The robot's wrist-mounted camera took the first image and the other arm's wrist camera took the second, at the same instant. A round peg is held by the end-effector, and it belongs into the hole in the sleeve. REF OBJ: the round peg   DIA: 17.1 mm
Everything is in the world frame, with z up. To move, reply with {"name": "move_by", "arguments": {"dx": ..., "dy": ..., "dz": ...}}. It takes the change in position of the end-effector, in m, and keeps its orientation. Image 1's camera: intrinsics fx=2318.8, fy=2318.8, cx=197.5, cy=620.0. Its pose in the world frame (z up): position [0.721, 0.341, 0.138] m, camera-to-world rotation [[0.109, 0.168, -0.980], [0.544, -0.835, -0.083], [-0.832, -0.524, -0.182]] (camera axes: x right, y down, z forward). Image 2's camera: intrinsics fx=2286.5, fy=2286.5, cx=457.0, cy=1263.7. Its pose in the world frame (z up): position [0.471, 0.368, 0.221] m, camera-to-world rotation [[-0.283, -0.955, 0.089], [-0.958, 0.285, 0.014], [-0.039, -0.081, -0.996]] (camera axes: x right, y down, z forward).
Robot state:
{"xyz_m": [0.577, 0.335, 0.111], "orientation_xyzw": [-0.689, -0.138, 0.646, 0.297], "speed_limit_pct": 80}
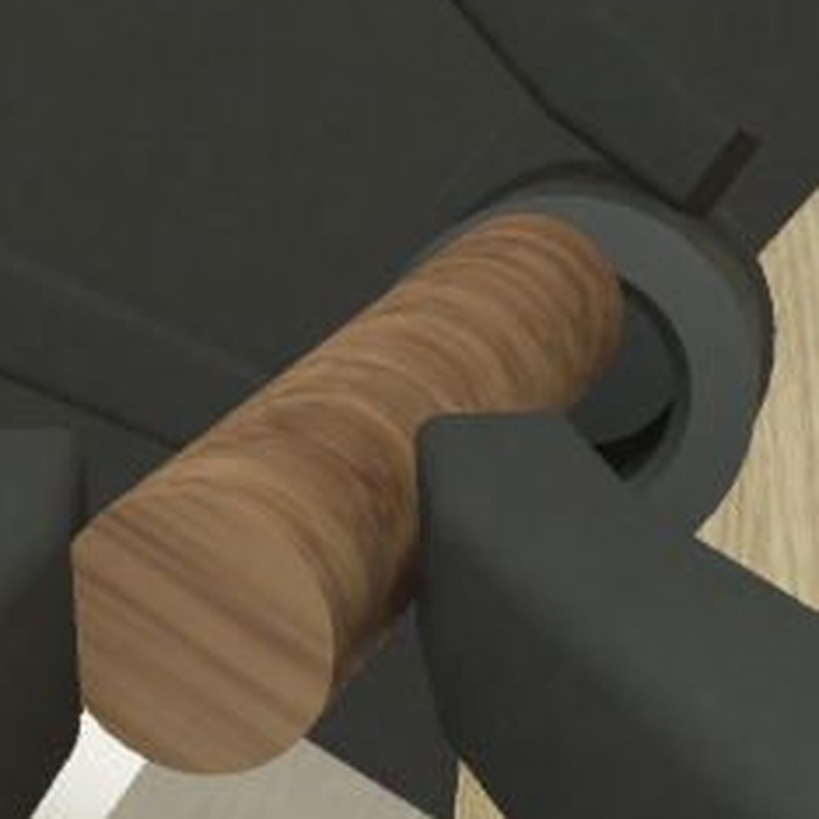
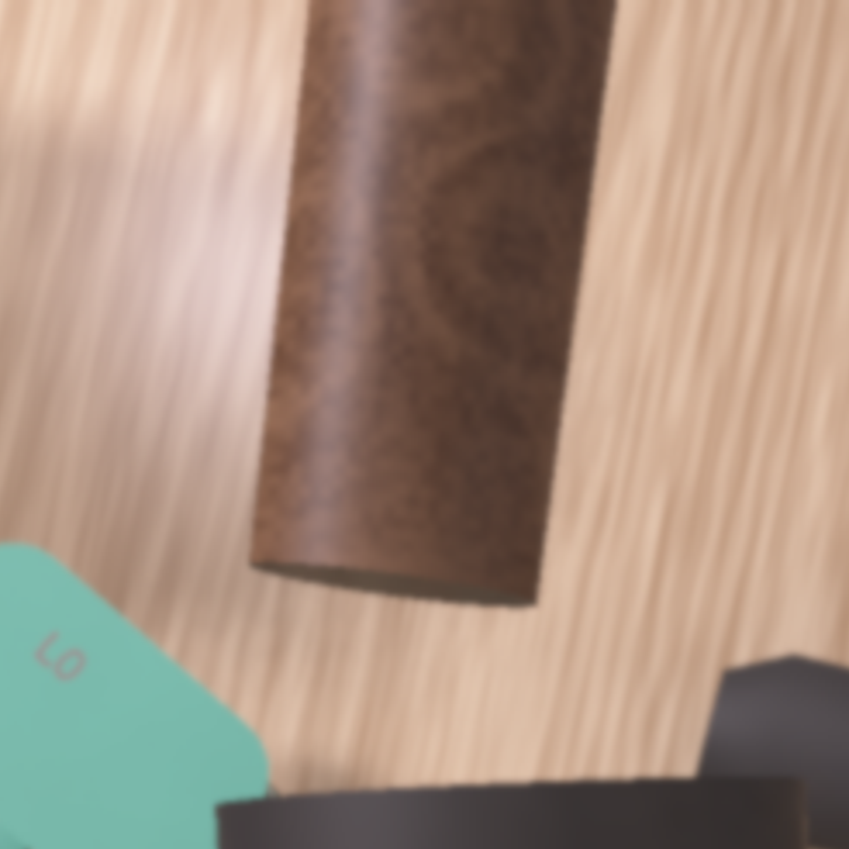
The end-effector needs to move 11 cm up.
{"name": "move_by", "arguments": {"dx": 0.000, "dy": 0.000, "dz": 0.110}}

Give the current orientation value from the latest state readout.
[-0.689, -0.138, 0.646, 0.297]

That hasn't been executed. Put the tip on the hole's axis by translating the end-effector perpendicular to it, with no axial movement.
{"name": "move_by", "arguments": {"dx": 0.000, "dy": -0.006, "dz": -0.006}}
